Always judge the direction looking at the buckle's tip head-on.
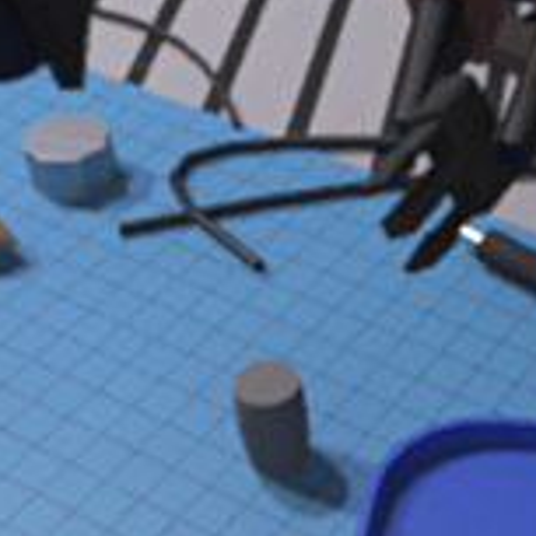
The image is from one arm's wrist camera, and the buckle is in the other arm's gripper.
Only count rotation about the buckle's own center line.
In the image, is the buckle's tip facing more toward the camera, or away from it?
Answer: toward

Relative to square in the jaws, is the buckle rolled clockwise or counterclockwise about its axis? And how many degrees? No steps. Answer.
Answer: counterclockwise, 30.0°

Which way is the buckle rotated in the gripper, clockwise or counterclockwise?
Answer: counterclockwise
